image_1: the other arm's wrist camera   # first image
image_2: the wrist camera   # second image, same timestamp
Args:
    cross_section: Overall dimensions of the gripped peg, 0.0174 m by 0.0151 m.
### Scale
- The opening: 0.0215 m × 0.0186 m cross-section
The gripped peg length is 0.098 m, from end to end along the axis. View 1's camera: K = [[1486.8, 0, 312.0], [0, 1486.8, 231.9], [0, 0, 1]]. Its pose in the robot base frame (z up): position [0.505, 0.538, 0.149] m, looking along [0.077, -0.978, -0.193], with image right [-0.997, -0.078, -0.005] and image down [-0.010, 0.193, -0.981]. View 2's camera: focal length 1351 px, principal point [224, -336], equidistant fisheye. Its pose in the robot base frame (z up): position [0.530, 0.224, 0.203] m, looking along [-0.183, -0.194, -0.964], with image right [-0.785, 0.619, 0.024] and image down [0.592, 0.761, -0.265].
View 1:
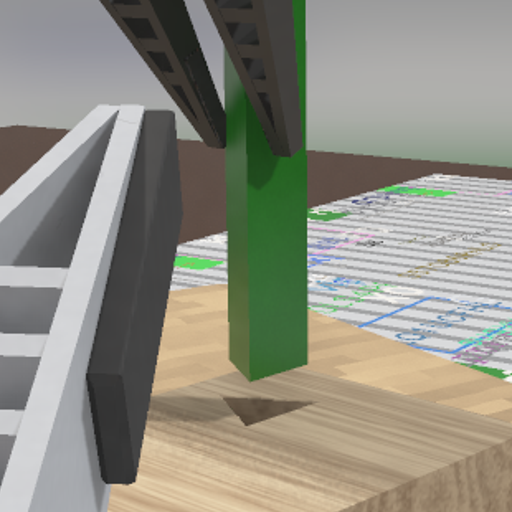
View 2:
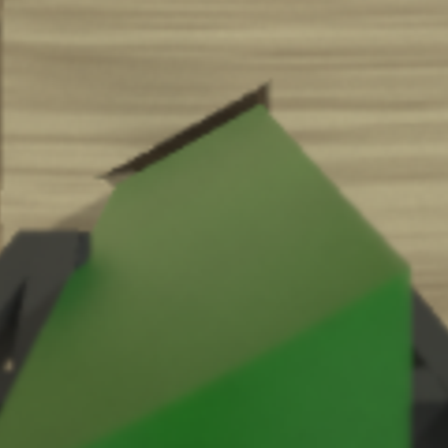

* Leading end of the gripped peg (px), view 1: [262, 368]
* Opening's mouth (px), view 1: [262, 407]
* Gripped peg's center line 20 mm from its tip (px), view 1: [261, 275]
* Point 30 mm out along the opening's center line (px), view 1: [260, 268]
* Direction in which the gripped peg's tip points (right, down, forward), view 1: [0.01, 0.98, 0.19]
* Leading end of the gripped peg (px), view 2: [212, 185]
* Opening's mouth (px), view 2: [211, 179]
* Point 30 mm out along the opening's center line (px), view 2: [216, 216]
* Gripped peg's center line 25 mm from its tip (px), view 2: [216, 219]
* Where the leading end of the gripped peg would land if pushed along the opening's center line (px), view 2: [211, 177]
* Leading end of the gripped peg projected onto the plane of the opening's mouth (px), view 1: [262, 407]
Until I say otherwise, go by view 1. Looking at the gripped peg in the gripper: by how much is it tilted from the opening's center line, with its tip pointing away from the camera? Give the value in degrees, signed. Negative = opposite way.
-0.1
